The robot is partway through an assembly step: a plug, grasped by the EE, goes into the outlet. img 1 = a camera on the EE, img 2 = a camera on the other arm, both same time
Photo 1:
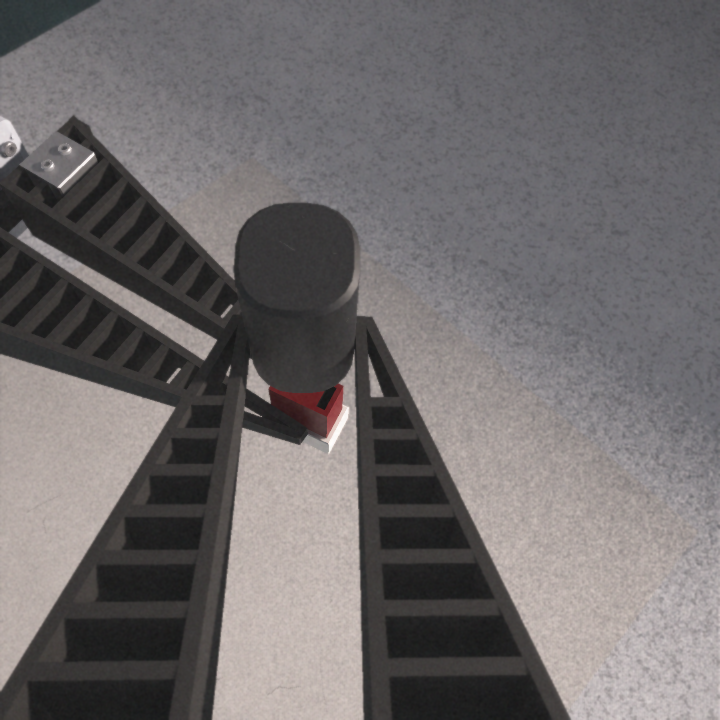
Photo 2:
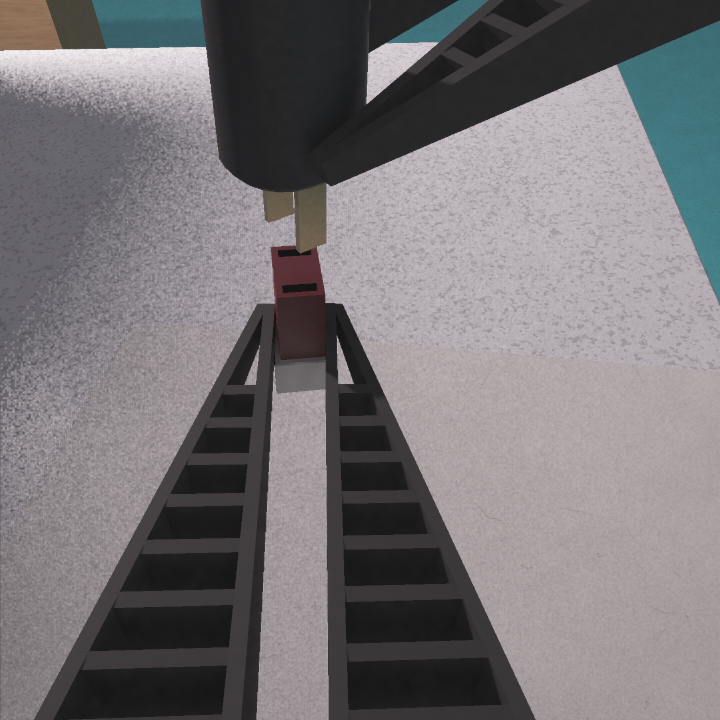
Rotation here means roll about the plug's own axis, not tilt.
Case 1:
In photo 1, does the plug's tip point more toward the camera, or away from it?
away

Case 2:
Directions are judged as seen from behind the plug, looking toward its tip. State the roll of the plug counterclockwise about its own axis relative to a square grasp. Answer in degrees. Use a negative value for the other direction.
0.0
